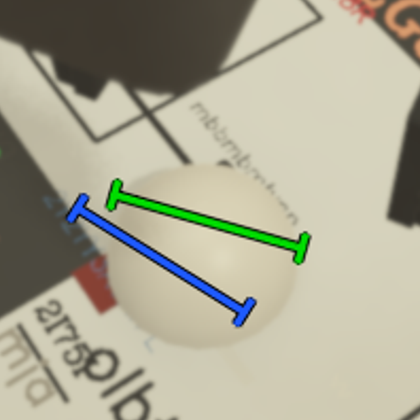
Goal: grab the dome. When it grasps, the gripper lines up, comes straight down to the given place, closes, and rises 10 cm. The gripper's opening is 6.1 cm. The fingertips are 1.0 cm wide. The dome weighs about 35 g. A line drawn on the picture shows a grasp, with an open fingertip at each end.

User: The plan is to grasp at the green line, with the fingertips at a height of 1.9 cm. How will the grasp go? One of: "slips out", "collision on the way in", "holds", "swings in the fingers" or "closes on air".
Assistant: slips out
